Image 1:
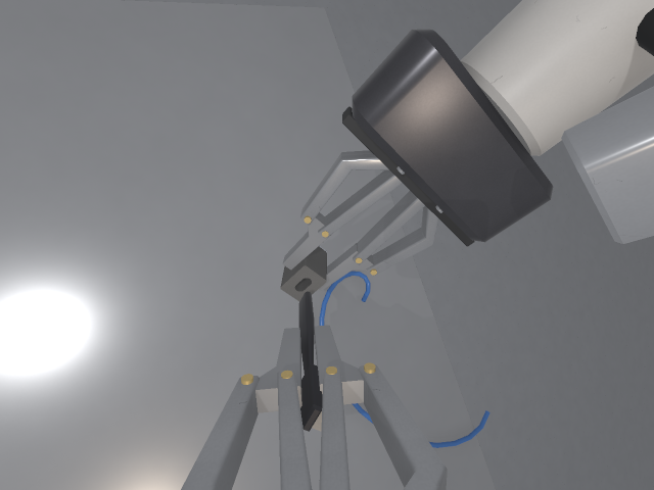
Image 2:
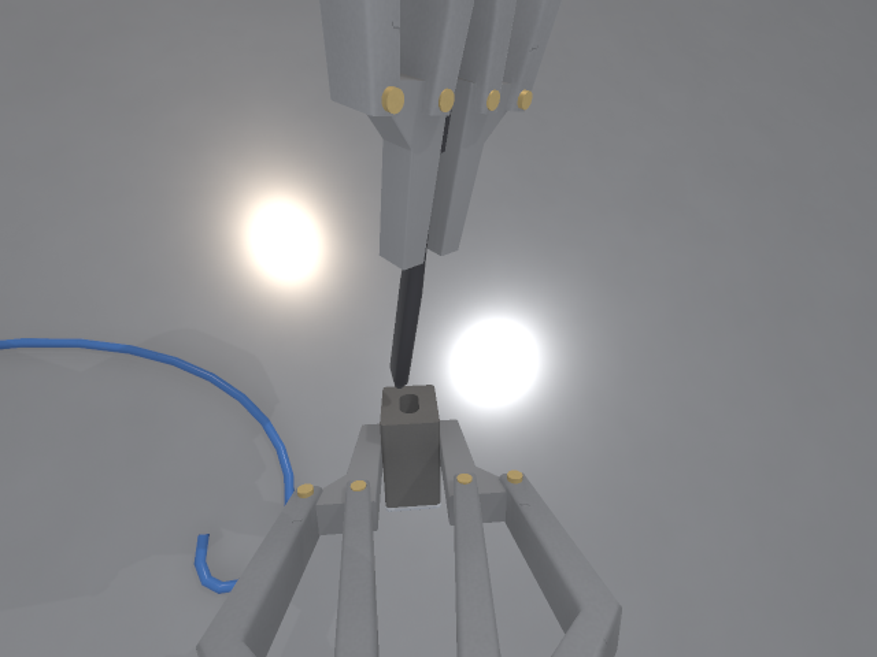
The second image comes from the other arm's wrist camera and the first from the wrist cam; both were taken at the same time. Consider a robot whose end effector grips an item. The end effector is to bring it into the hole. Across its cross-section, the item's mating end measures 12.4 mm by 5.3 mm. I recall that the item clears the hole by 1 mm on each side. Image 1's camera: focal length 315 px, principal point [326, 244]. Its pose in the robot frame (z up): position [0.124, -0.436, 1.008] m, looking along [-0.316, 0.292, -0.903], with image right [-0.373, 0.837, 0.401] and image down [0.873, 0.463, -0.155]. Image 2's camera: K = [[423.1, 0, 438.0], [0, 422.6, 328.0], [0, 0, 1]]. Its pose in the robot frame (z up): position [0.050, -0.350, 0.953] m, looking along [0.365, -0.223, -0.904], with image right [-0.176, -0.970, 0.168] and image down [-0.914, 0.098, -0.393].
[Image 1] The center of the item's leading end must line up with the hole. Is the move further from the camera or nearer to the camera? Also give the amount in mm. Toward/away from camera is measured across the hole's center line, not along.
nearer, 4 mm

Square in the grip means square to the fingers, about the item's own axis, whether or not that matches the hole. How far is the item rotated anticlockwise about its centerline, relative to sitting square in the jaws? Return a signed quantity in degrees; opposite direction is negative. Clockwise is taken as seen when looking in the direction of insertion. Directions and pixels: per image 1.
-31

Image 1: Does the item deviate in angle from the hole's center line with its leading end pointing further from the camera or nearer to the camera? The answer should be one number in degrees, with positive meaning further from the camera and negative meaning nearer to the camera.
19

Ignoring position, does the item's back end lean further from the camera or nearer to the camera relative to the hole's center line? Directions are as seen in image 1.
nearer

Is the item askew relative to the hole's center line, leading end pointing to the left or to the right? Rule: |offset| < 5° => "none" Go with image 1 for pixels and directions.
none

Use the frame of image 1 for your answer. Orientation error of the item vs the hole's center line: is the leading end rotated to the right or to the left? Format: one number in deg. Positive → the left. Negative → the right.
3

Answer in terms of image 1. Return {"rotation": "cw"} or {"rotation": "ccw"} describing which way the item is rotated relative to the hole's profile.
{"rotation": "ccw"}
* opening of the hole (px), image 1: [303, 284]
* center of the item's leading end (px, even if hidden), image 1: [305, 297]
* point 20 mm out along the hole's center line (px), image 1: [301, 304]
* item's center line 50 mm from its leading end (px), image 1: [307, 334]
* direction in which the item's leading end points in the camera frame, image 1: [-0.09, -0.24, 0.97]
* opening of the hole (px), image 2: [409, 403]
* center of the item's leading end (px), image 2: [397, 381]
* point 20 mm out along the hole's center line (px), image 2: [407, 354]
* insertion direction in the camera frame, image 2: [0.01, 0.94, 0.35]
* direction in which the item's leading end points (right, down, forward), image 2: [-0.16, 0.79, 0.59]
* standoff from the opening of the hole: 8 mm
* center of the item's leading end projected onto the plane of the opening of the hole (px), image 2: [398, 401]
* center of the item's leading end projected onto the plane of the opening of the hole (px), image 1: [305, 289]
